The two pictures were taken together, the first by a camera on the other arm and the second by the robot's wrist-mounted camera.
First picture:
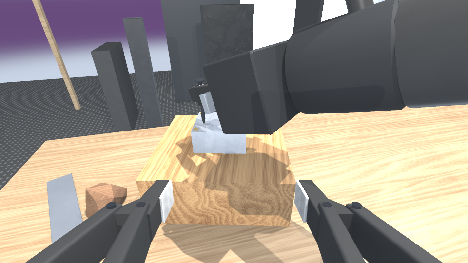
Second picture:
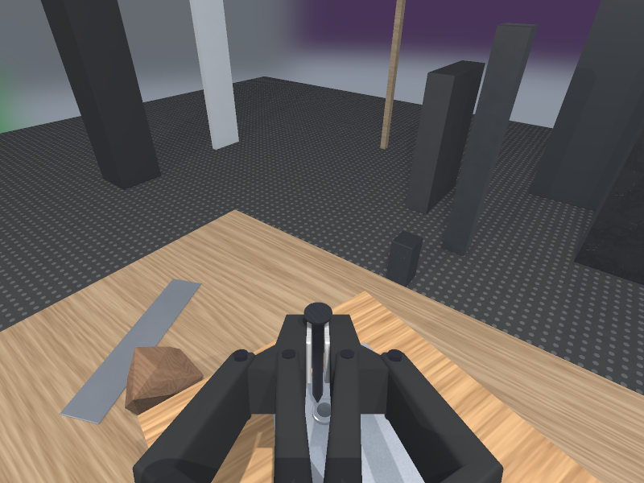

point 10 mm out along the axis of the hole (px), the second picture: x=325, y=396
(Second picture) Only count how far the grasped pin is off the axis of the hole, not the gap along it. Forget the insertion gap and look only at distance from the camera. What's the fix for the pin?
Move it toward the camera.
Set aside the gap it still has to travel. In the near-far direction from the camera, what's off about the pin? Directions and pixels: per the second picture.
It's too far from the camera.
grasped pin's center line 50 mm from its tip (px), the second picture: x=318, y=328
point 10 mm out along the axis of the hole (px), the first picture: x=207, y=117
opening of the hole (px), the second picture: x=324, y=409
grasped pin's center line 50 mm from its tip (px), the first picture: x=200, y=86
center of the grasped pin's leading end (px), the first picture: x=204, y=124
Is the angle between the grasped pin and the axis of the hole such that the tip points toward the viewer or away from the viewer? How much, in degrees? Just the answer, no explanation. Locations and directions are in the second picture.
0°
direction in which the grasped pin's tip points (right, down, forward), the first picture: [0.02, 0.86, 0.50]
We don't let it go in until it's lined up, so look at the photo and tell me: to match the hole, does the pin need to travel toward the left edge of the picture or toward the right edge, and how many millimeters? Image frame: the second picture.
Toward the right edge, 3 mm
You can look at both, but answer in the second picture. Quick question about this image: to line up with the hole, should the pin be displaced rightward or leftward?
It should be displaced rightward.
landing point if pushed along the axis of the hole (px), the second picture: x=317, y=402
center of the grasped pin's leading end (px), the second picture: x=317, y=402
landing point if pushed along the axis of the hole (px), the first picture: x=204, y=124
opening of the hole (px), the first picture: x=207, y=123
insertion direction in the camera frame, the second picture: [-0.01, 0.83, 0.56]
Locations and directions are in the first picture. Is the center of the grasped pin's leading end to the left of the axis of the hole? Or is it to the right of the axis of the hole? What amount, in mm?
left, 5 mm
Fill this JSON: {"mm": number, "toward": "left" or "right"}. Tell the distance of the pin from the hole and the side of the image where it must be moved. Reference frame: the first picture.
{"mm": 5, "toward": "right"}
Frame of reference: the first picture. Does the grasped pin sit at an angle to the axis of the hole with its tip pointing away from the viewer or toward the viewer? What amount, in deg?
0°
